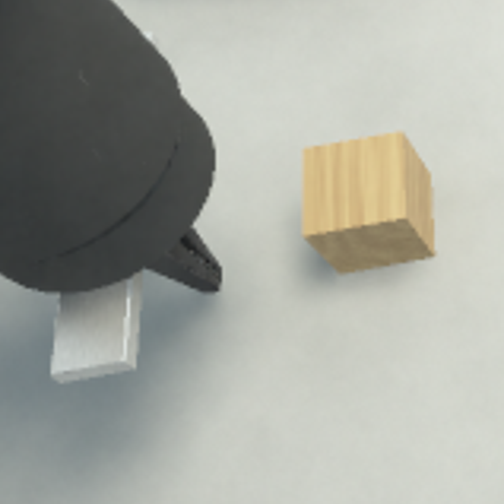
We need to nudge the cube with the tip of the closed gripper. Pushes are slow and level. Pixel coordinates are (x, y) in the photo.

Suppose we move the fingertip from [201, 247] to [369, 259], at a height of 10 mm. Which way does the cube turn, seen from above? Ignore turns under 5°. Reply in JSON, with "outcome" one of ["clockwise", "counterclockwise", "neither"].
{"outcome": "counterclockwise"}
